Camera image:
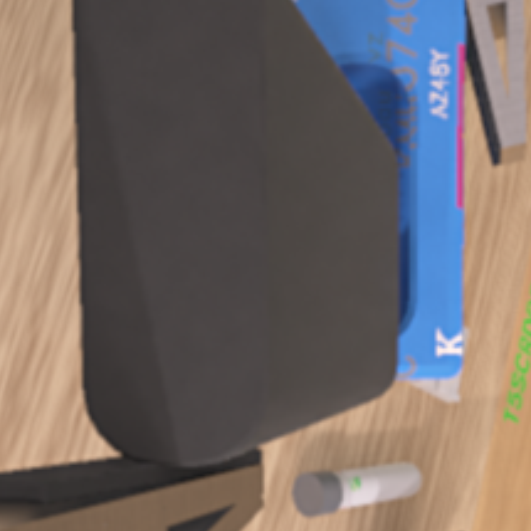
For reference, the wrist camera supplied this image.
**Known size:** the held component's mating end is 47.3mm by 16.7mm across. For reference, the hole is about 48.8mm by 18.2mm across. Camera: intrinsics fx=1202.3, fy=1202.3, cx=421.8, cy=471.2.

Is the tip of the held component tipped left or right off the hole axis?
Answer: Right

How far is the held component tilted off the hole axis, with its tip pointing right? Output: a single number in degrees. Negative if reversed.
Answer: +2

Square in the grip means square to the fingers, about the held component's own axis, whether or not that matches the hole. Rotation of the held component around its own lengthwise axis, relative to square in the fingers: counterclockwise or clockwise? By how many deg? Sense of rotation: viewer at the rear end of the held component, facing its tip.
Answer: 0 deg

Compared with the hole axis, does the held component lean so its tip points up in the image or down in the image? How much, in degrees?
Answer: Up, 1 deg

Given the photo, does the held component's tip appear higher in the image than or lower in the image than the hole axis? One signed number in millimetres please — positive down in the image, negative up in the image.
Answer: +11.8

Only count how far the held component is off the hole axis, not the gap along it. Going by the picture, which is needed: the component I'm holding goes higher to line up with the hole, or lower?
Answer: higher

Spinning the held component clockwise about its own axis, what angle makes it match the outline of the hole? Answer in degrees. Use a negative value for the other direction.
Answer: 0

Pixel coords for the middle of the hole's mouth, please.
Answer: [358, 202]

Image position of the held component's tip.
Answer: [351, 267]

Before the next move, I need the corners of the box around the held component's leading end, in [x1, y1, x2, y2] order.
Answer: [306, 131, 396, 400]

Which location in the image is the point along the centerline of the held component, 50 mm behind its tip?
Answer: [297, 245]

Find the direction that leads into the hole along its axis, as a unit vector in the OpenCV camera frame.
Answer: [0.04, -0.10, 0.99]

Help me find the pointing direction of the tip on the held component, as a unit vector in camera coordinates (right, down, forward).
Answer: [0.08, -0.11, 0.99]

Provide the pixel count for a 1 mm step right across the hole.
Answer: 5.6

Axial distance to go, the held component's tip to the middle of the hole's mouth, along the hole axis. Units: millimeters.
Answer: Unclear when looking along the axis: about 0 to 10 mm. A side view would settle it.

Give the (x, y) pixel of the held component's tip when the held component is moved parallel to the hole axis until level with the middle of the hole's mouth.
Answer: [354, 269]
